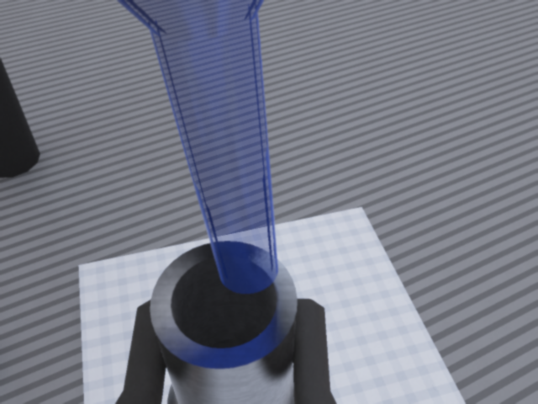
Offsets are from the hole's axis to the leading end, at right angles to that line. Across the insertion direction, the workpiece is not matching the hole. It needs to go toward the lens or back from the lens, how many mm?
Toward the lens, 3.3 mm.
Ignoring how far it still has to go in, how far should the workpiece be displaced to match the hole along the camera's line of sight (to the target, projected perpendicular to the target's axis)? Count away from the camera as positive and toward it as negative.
-3.3 mm
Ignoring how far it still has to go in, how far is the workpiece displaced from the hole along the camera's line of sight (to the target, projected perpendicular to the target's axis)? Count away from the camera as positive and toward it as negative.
+3.3 mm
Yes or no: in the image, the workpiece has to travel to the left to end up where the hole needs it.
Yes
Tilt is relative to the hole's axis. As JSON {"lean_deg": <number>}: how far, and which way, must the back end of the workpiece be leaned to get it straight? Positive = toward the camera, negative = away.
{"lean_deg": 6.3}
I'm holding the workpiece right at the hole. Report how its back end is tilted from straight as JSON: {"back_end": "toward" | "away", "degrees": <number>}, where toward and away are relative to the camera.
{"back_end": "away", "degrees": 6.3}
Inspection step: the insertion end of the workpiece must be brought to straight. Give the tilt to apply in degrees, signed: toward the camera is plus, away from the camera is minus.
-6.3°
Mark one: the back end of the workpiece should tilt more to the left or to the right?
right
